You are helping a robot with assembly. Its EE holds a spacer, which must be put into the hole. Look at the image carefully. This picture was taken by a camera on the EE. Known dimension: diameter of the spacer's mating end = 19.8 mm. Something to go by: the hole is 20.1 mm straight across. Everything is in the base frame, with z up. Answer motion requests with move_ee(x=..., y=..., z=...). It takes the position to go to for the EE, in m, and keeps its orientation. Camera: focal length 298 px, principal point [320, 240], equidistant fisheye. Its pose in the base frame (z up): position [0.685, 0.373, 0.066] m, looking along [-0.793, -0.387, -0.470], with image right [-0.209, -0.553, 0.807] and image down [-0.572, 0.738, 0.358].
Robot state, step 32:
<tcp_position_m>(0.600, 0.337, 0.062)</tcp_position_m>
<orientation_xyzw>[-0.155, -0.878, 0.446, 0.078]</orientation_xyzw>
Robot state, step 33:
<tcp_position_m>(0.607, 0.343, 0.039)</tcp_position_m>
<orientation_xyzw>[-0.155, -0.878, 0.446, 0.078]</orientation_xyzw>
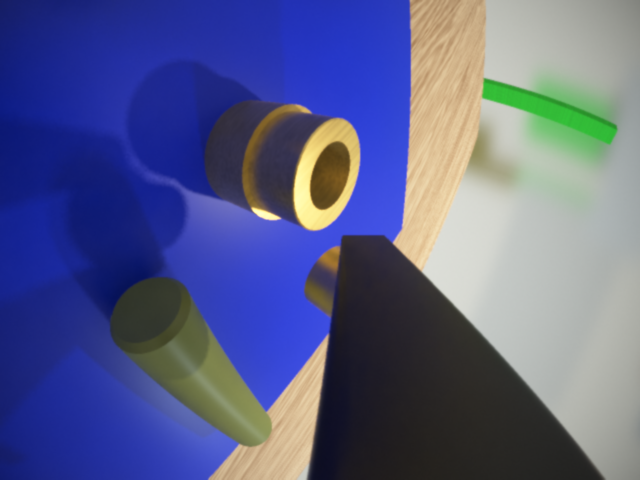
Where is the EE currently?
(0.607, 0.343, 0.039)
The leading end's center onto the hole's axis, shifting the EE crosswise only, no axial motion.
move_ee(x=0.630, y=0.325, z=0.039)
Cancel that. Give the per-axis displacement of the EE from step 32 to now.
(0.007, 0.006, -0.023)
